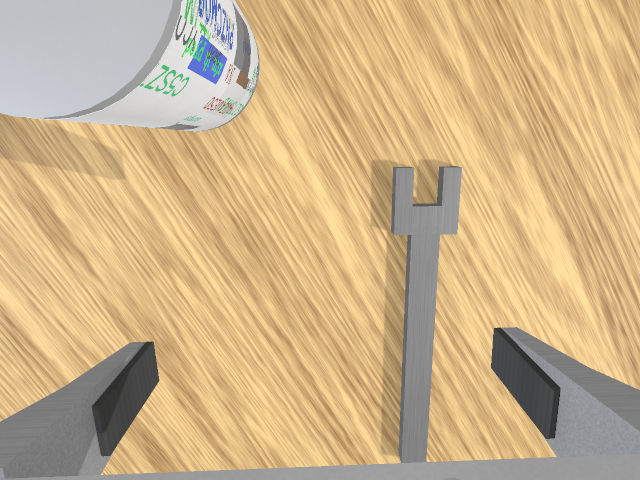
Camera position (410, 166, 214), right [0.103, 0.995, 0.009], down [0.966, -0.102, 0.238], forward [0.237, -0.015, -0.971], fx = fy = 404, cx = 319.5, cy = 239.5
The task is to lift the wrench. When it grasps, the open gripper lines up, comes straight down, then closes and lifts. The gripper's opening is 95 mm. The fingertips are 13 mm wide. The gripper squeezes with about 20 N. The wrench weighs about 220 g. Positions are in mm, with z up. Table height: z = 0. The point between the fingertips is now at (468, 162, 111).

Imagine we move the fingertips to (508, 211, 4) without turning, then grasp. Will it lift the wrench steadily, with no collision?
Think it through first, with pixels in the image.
Open fingertips: (330, 315) and (499, 308)
Their height above the table: 4 mm
Way in: clear.
The fingers overlap it by 5 mm from their tips.
Width at the pads: 14 mm
Once gripped, the pads press on it head-on.
Weight: about 220 g
Center of mass: (419, 315), 2 mm horizontally from the middle of where it's gripped
The pads can hold that.
Answer: Yes.

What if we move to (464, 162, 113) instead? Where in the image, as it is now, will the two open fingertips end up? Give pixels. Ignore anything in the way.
(151, 351) and (494, 338)

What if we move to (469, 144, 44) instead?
(176, 286) and (389, 278)

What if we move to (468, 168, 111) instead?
(179, 358) and (513, 345)
